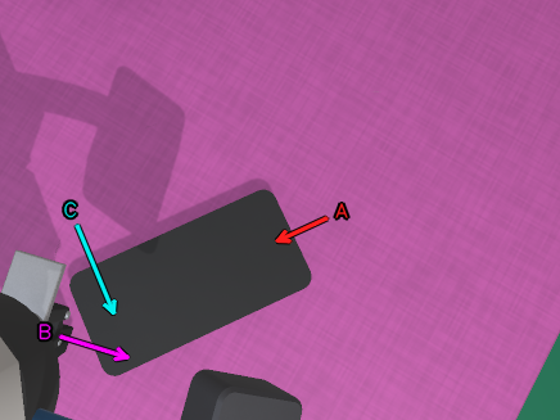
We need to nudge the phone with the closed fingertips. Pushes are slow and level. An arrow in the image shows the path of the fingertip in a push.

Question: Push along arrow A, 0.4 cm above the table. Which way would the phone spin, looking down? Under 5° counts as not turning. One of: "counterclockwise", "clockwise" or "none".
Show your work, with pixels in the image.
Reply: The push goes from (326, 218) to (277, 240).
In the image, it goes mostly left.
The center of mass is at (191, 280).
The push's line passes through the center of mass.
Pushing left, through the center of mass, slides it with almost no turn.
Answer: none
